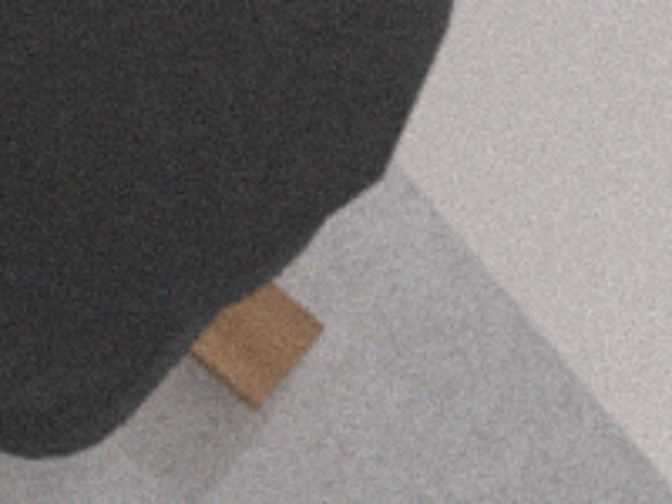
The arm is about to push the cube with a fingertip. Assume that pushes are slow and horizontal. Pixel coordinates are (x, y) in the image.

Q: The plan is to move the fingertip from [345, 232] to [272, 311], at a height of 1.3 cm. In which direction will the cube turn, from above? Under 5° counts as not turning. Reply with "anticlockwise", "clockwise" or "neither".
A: neither
